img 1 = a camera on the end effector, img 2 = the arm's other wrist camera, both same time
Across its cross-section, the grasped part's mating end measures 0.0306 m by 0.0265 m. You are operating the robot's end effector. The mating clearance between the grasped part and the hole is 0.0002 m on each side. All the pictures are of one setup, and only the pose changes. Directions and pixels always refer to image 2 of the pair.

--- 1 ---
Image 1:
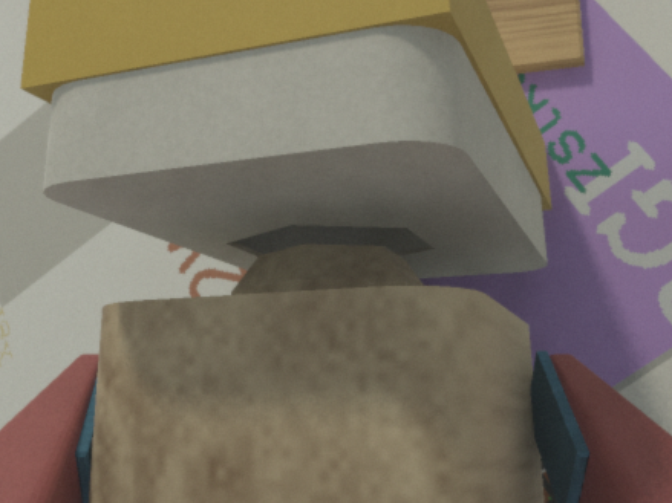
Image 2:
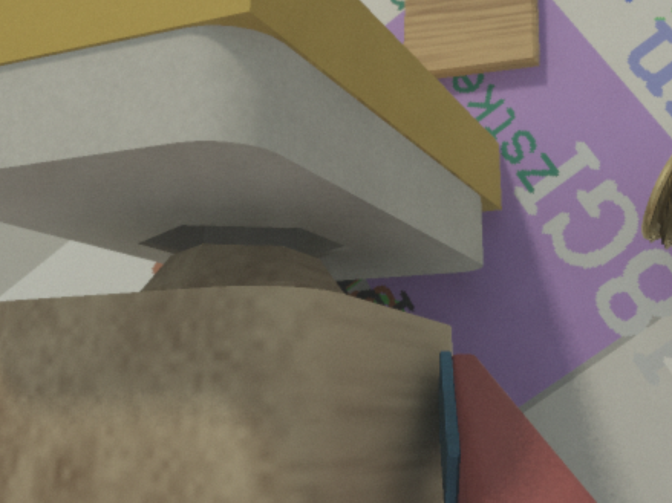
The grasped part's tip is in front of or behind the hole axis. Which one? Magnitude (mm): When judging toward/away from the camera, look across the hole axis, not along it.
0.0 mm
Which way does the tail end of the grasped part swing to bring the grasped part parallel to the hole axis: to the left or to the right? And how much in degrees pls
0.1° right
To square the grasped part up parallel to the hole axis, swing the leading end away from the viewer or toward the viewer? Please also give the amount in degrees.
0.0°
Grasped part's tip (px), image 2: [246, 257]

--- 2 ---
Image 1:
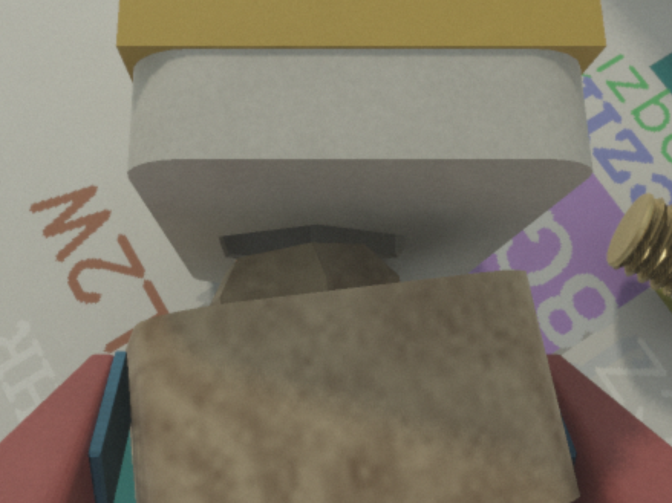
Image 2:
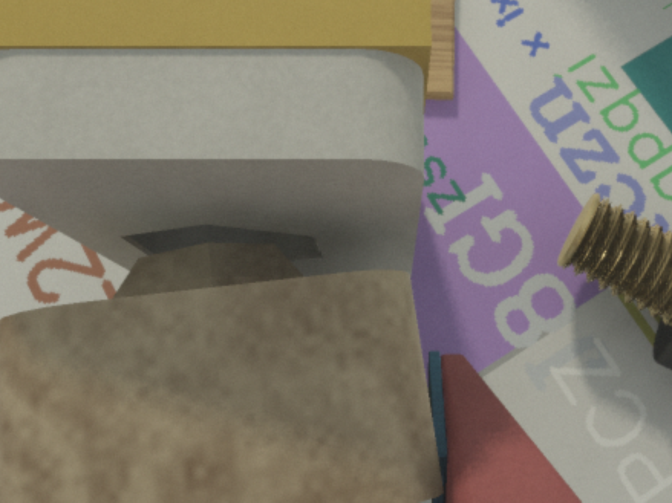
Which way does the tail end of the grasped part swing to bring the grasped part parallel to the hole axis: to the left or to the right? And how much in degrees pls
8.4° left
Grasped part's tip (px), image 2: [207, 258]
